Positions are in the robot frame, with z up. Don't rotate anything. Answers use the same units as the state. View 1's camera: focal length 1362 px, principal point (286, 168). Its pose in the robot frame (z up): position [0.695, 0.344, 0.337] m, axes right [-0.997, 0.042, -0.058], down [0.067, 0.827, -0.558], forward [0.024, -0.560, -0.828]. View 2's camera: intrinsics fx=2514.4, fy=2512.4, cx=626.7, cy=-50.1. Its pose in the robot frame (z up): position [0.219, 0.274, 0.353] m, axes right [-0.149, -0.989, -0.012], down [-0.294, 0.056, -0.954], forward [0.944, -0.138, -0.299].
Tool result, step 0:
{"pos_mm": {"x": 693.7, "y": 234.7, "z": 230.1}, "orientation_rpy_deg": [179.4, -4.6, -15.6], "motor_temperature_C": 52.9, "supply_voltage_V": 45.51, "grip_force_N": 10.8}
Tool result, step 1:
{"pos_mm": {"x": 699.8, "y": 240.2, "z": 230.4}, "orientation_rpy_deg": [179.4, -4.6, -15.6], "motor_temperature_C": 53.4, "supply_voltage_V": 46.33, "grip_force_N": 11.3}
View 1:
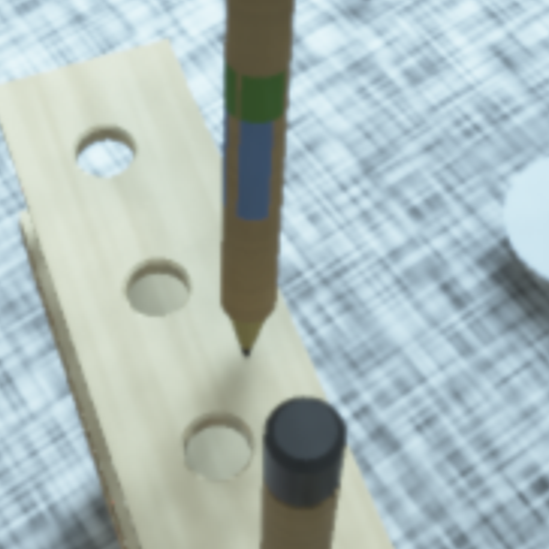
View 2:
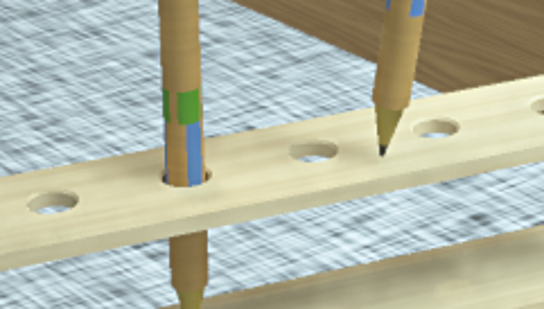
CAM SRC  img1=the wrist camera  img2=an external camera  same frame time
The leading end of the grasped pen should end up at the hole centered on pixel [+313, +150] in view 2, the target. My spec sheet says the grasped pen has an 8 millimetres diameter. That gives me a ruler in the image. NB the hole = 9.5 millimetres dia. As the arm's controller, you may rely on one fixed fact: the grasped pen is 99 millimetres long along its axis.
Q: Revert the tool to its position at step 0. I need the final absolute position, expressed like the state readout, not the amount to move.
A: {"x": 693.7, "y": 234.7, "z": 230.1}

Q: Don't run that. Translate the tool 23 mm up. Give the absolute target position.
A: {"x": 699.8, "y": 240.2, "z": 253.4}

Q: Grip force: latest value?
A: 11.3 N
